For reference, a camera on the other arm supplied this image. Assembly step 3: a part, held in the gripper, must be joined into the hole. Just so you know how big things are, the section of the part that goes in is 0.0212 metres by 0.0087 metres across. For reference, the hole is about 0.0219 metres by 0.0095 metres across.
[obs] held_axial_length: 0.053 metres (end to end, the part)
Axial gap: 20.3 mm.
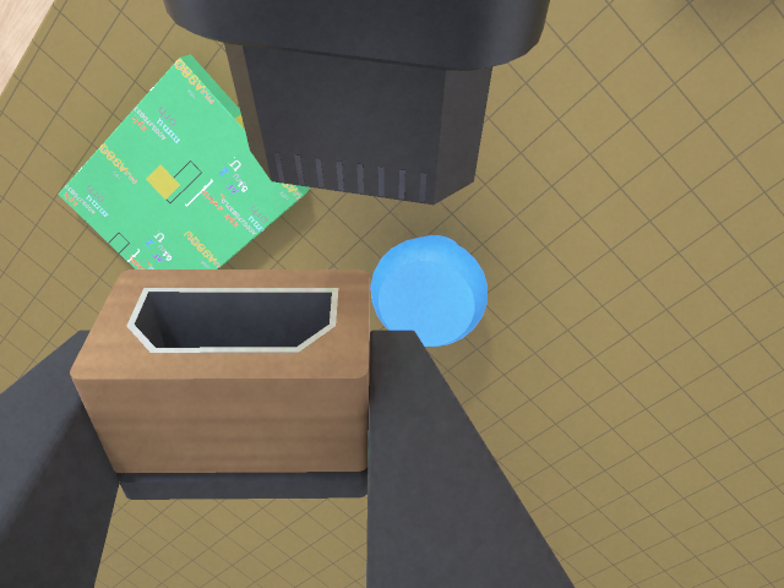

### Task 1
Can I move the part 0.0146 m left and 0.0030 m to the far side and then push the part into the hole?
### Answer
No. Swing the part's rear end 3 deg right and 16 deg to the far side, pivoting on its tip. Turn it 12 deg counterclockwise, as seen from its rear end. Then make that move, and push it straight in.
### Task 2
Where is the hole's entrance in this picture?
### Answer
(233, 318)
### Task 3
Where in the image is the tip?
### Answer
(361, 161)
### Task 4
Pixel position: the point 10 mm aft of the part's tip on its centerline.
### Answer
(357, 69)
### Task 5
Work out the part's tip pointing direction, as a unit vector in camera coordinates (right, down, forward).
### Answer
[-0.01, 0.56, 0.83]
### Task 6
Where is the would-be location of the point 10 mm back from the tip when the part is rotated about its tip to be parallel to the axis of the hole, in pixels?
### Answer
(360, 52)
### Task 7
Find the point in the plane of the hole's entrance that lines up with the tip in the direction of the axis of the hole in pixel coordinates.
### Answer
(364, 321)
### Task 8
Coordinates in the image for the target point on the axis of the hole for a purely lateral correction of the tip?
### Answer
(202, 157)
